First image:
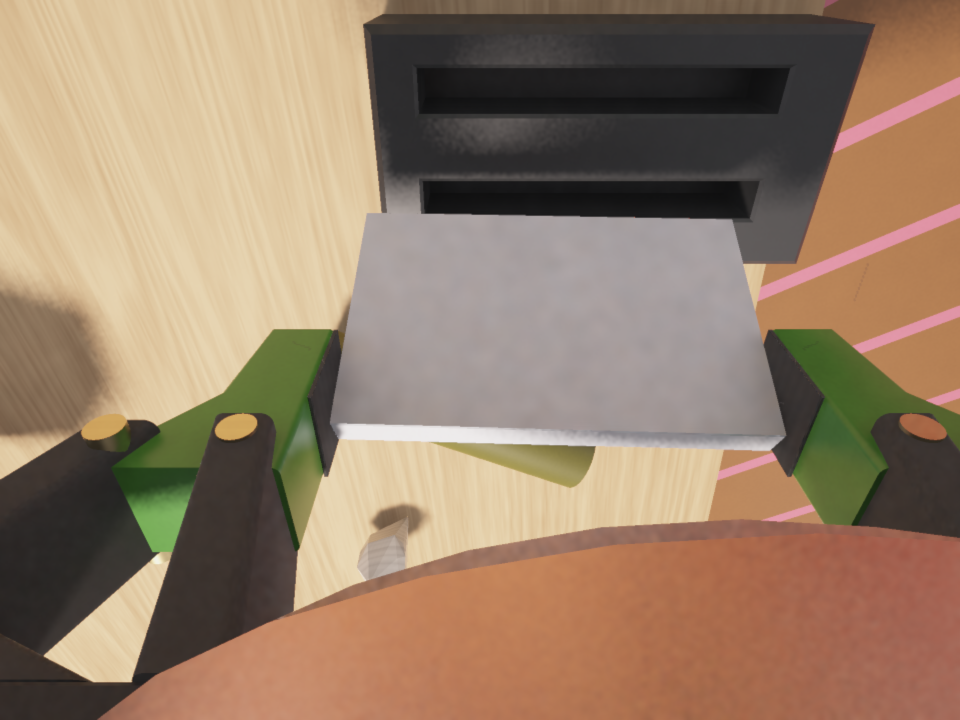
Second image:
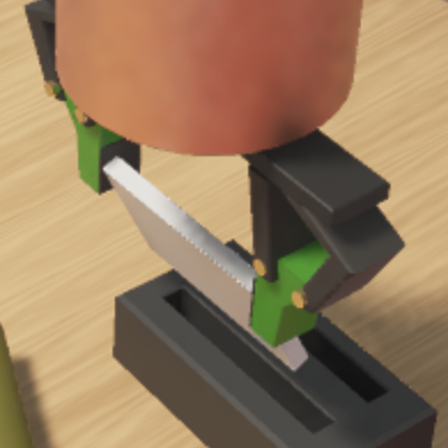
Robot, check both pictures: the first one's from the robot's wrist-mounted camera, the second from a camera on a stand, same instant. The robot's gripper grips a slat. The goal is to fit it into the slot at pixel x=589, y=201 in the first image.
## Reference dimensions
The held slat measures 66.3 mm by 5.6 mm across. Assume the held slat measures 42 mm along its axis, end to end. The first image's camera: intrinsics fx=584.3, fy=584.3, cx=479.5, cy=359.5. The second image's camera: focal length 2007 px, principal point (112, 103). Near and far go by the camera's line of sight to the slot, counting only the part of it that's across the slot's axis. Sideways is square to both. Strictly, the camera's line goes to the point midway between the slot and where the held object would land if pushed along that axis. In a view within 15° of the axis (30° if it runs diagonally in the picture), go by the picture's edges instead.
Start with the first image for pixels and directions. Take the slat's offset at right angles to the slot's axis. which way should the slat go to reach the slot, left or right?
right

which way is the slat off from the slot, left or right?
left

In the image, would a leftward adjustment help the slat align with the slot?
No

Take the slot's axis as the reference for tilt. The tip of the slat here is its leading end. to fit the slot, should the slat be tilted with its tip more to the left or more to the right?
left

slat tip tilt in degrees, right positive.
11

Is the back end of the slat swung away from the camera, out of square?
Yes

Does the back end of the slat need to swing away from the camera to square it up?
No

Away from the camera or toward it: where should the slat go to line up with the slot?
Away from it

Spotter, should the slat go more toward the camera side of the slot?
No

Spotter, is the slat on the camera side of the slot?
Yes
